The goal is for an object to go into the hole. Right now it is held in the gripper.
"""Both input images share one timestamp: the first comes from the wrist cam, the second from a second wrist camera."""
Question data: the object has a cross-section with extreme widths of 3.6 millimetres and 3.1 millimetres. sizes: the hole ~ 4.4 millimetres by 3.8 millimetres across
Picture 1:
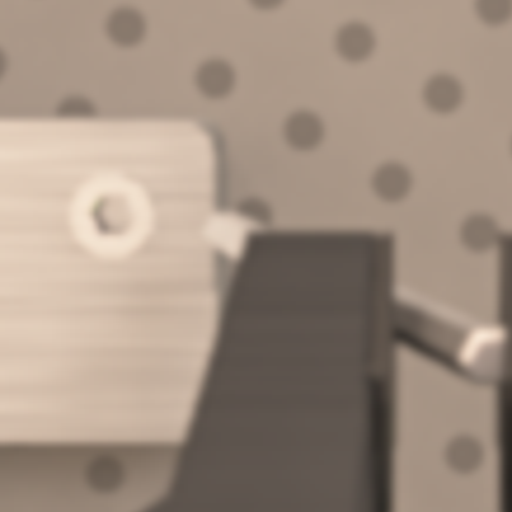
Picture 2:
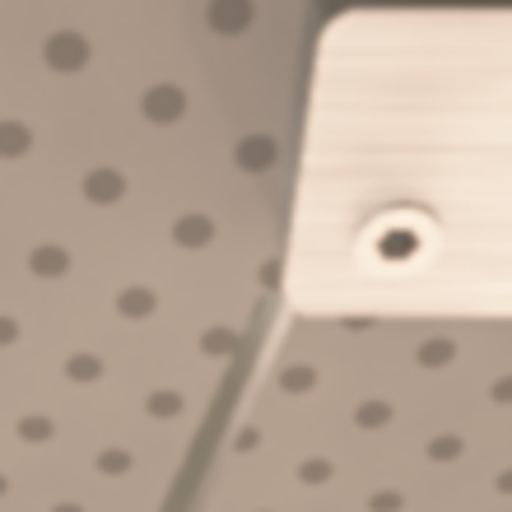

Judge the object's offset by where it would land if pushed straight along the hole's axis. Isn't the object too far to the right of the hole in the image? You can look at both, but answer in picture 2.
No

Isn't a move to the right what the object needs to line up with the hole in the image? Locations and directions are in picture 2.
Yes

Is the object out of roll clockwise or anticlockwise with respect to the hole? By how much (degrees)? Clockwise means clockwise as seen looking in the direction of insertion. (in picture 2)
Hard to tell from this view: somewhere between 26.0 degrees clockwise and 5.0 degrees anticlockwise. A closer look or another angle would help.

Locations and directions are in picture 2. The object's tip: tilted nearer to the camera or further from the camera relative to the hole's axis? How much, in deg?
Further, 6.2 degrees

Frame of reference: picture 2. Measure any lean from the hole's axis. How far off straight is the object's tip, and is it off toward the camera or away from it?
6.2°, away from the camera

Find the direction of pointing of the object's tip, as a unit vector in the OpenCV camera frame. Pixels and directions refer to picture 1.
[-0.36, -0.11, 0.93]

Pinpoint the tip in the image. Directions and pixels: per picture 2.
(277, 303)

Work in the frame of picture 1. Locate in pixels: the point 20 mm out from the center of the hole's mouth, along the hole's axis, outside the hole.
(68, 238)

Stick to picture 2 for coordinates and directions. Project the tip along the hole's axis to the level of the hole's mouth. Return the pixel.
(270, 242)

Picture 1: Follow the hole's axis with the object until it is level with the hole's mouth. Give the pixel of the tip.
(233, 219)

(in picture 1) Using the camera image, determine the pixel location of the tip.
(222, 228)

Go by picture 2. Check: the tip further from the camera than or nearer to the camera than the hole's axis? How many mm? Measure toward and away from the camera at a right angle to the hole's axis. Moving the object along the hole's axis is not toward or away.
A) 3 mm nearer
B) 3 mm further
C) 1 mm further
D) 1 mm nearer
A

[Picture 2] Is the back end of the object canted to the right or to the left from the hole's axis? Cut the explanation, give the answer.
Left

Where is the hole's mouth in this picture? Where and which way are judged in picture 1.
(111, 215)

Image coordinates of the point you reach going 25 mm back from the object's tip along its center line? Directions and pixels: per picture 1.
(294, 264)

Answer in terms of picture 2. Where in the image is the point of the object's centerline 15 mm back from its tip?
(228, 409)

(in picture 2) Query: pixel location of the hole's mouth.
(397, 245)

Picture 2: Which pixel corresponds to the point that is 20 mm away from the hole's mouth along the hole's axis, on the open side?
(423, 393)
